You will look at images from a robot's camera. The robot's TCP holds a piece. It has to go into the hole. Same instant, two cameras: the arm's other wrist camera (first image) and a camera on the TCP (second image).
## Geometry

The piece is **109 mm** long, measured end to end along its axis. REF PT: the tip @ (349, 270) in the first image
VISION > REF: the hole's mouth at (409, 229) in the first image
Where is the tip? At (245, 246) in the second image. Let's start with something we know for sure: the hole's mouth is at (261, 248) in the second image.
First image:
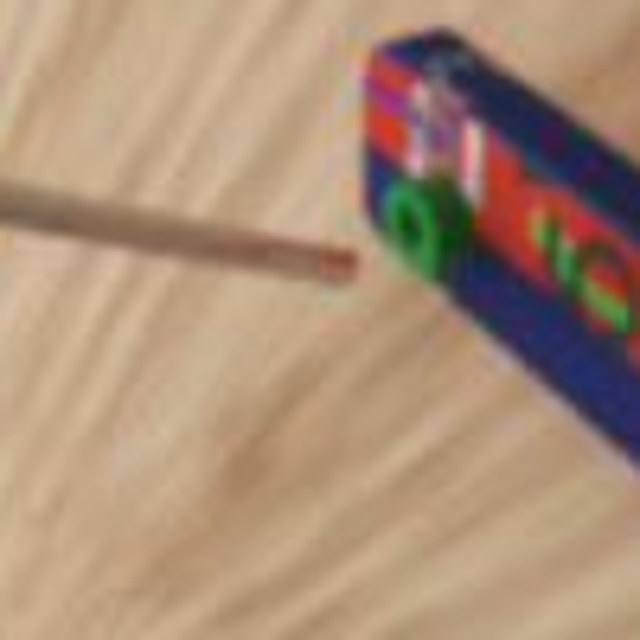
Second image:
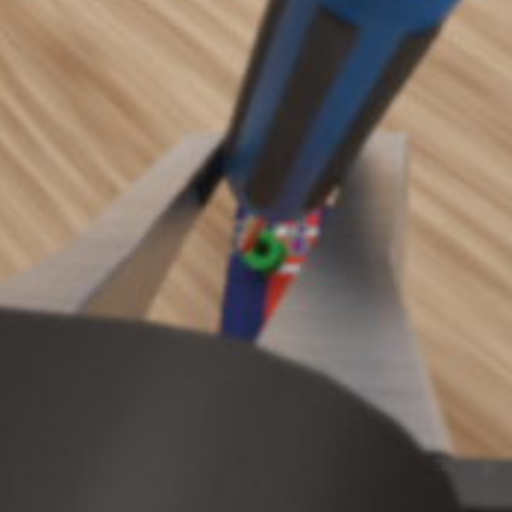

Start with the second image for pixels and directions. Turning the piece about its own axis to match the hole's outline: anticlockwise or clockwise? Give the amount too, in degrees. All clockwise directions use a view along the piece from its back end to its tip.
Unclear from this view: probably between 22 degrees clockwise and 21 degrees anticlockwise. A closer look or another angle would help.
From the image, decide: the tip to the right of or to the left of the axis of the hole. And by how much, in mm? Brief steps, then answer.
Tip at (245, 246), hole at (261, 248)
Gap along the axis ≈ 7.5 mm
Pushed straight in, it lands at (257, 257)
Its miss has a component of 2.8 px to the left
Scale that way ≈ 4.33 px/mm
Offset = 2.8 / 4.33 = 0.6 mm
Final answer: left, 0.6 mm
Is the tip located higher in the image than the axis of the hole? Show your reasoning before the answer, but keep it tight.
Tip at (245, 246), hole at (261, 248)
Gap along the axis ≈ 7.5 mm
Pushed straight in, it lands at (257, 257)
Its miss has a component of 9.3 px toward the bottom of the picture
Scale that way ≈ 4.5 px/mm
Offset = 9.3 / 4.5 = 2.1 mm
Final answer: no
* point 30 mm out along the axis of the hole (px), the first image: (100, 325)
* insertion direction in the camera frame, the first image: [0.82, -0.23, 0.52]
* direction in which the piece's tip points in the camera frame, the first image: [0.70, 0.21, 0.68]
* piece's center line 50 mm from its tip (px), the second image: (286, 155)
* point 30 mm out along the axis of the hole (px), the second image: (208, 193)
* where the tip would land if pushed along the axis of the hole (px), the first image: (422, 246)
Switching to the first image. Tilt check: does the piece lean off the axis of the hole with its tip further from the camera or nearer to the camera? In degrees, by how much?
further, 18 degrees
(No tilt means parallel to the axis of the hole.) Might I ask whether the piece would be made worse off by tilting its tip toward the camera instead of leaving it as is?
No
